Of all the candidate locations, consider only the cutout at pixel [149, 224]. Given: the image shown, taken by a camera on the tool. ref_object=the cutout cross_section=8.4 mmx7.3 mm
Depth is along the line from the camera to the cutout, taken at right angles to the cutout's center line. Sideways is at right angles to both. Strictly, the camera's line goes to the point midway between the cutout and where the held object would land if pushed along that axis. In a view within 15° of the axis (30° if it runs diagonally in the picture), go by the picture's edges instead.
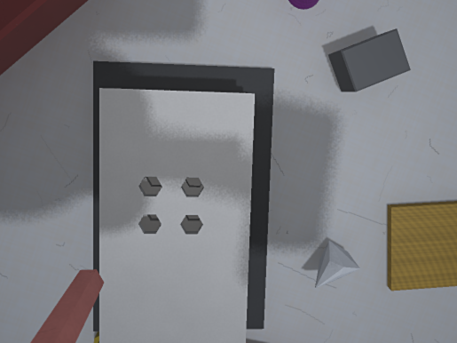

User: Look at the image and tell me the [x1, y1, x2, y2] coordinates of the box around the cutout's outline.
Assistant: [138, 214, 160, 233]

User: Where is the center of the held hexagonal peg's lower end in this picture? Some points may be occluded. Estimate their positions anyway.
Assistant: (88, 282)

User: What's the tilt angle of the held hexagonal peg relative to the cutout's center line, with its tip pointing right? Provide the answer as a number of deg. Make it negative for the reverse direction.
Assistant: -2

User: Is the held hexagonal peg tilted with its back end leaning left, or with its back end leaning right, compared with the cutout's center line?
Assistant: right

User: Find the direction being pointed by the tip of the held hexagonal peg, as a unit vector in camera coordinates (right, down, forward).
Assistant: [-0.17, -0.01, 0.99]

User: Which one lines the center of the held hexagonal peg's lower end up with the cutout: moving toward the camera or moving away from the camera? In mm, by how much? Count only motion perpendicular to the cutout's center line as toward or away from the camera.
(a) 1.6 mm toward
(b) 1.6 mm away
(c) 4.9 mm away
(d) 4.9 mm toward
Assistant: d

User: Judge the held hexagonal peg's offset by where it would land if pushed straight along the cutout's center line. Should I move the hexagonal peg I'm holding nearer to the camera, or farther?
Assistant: I should move it nearer.

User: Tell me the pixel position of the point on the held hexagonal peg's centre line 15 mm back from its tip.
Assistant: (73, 309)

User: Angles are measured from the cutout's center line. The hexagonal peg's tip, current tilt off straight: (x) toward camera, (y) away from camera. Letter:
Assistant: y

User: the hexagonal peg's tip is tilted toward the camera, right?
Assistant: no

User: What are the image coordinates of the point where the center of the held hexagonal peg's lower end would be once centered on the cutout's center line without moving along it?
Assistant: (122, 279)

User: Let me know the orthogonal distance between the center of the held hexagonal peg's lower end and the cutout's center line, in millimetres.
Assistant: 8.7
